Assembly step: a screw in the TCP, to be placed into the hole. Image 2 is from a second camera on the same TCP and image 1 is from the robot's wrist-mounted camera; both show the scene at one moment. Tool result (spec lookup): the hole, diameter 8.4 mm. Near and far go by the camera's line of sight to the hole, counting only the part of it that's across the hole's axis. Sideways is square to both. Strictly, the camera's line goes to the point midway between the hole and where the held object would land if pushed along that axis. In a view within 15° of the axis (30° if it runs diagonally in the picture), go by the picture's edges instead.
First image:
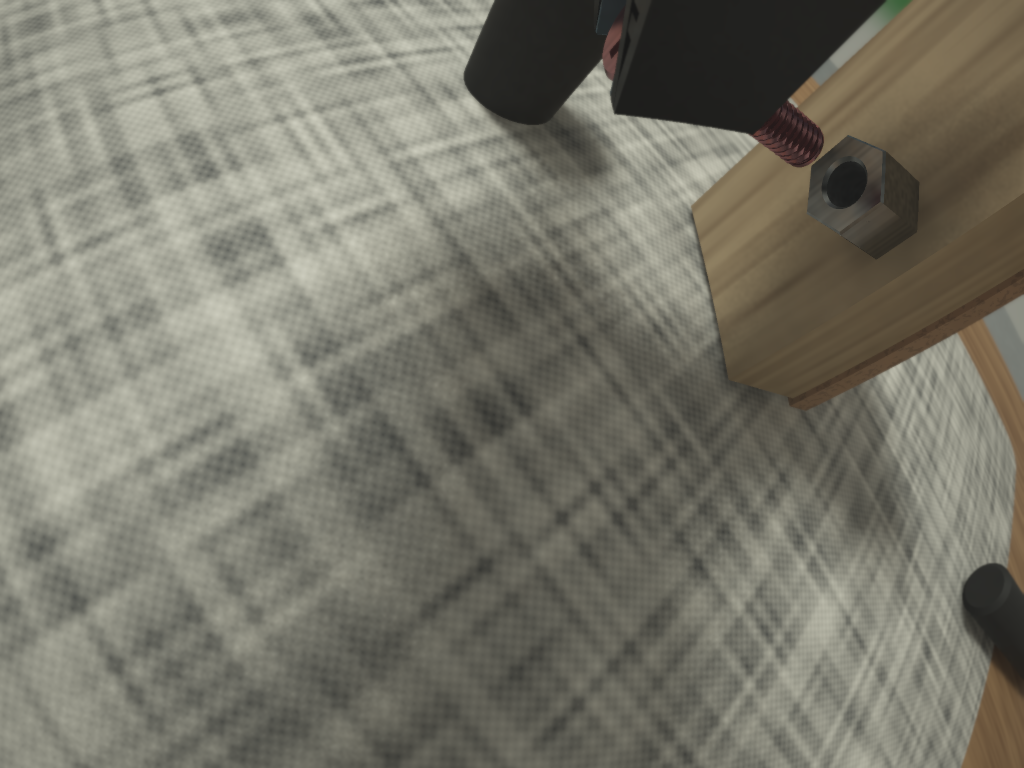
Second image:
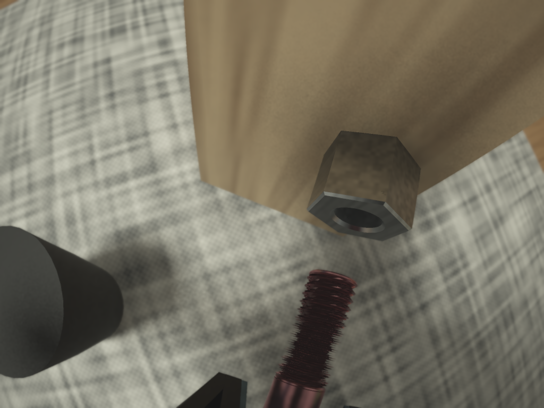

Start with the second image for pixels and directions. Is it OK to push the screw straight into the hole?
No. Swing the screw's tail end 3.2 degrees farther from the camera, pivoting on its tip. Move the screw 1 mm right and 1 mm farther from the camera. Then slide it straight in.
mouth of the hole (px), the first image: (844, 182)
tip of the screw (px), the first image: (805, 146)
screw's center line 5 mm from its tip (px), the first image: (785, 130)
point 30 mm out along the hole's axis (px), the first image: (713, 95)
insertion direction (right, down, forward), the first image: [0.90, 0.19, 0.39]
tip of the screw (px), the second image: (333, 277)
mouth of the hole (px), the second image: (357, 220)
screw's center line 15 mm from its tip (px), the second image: (303, 372)
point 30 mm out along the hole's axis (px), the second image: (300, 399)
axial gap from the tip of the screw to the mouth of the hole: 10 mm
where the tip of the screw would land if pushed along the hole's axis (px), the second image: (350, 216)
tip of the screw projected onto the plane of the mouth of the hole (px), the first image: (843, 174)
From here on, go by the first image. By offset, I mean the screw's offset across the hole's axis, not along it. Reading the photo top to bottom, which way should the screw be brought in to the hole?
Toward the bottom
